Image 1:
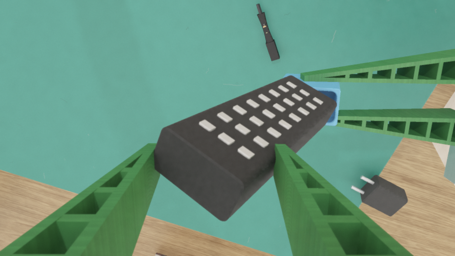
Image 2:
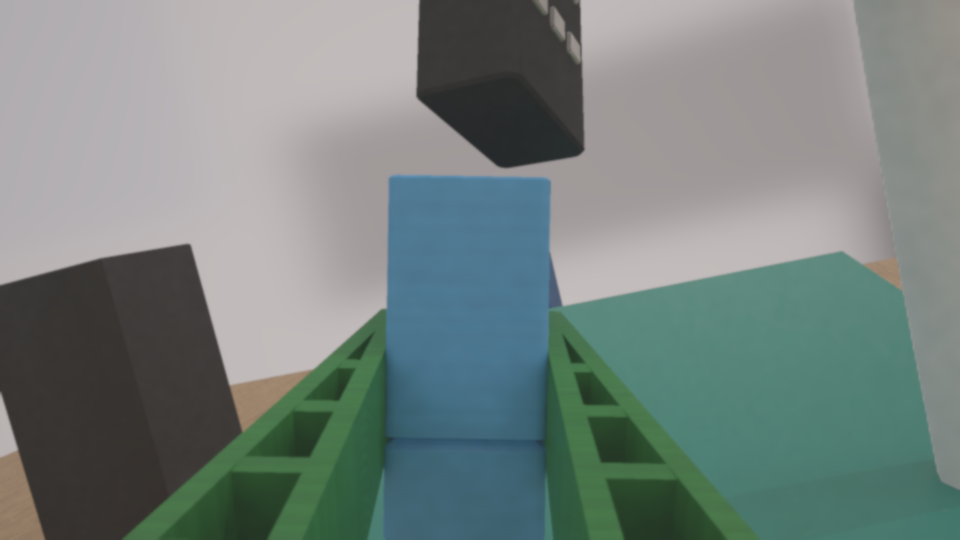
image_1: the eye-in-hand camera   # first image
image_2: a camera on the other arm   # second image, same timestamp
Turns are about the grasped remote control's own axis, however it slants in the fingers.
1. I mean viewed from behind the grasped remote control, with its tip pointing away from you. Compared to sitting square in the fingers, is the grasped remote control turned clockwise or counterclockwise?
Clockwise
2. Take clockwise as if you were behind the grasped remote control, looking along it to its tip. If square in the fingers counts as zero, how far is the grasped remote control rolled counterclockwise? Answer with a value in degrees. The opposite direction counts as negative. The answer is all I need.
-24
